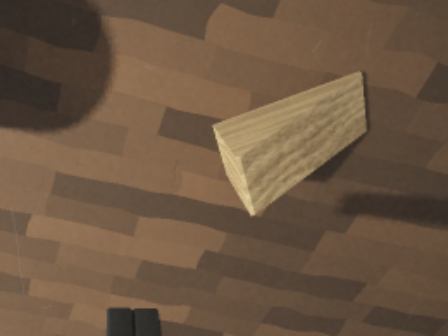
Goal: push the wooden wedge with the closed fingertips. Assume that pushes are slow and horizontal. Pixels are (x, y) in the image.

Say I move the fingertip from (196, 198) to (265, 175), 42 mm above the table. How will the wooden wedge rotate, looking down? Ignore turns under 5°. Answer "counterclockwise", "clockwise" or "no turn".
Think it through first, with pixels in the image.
In the image, it goes mostly right.
The center of mass is at (277, 144). Projected to the push's height, it's at (298, 164).
The push's line passes through the center of mass.
Pushing right, through the center of mass, slides it with almost no turn.
Answer: no turn
